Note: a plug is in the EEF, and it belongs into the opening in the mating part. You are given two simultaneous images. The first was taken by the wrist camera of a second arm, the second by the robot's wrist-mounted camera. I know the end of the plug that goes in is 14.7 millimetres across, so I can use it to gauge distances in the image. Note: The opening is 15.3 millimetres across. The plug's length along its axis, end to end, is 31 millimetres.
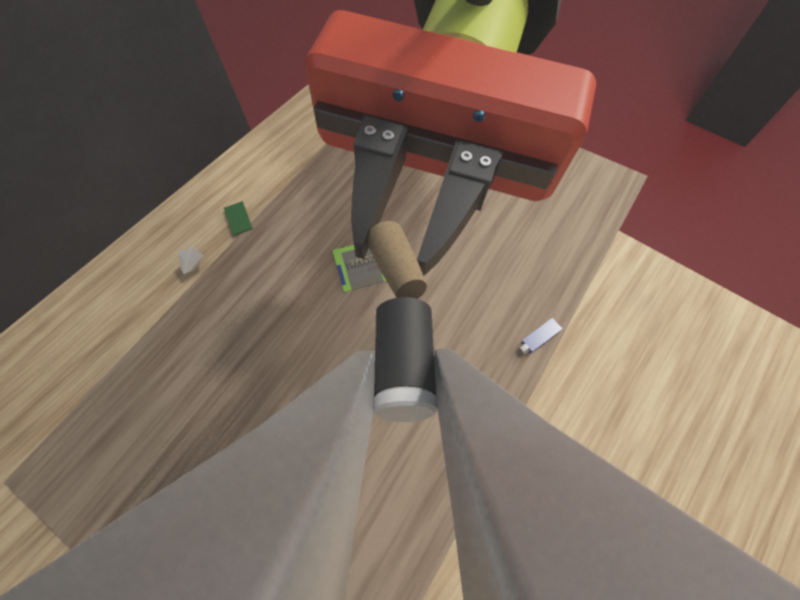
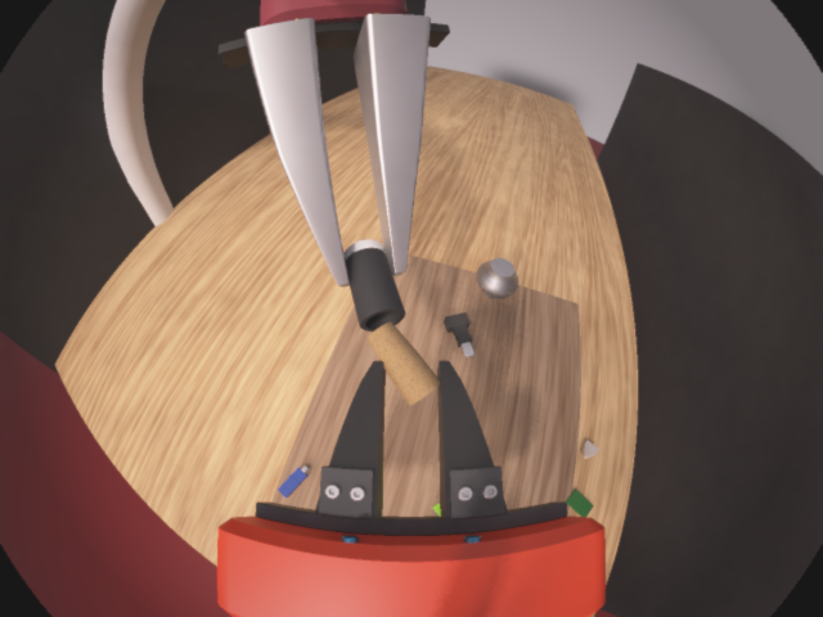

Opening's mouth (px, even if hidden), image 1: (403, 311)
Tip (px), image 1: (411, 291)
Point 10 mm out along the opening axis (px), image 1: (403, 288)
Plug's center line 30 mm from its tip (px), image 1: (385, 238)
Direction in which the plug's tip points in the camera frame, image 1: [0.34, 0.73, -0.59]
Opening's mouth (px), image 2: (383, 320)
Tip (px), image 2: (379, 331)
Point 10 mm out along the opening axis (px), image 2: (389, 342)
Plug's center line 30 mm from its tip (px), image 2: (424, 392)
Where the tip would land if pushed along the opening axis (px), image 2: (376, 318)
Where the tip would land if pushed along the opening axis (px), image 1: (411, 305)

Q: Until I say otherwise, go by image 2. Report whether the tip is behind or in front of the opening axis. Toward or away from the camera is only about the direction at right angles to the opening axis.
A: In front

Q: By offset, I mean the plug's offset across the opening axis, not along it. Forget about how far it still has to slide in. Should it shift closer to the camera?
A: No

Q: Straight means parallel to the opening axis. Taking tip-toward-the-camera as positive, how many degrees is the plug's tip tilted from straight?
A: 10 degrees

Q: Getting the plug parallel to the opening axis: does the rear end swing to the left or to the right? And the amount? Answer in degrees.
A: Left, 18 degrees

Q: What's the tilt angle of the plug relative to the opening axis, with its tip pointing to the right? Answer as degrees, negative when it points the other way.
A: -18

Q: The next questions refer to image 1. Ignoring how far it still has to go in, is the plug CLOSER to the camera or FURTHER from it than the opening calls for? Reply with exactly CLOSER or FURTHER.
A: CLOSER

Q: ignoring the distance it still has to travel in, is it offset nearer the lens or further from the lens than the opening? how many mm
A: nearer the lens, 4.0 mm
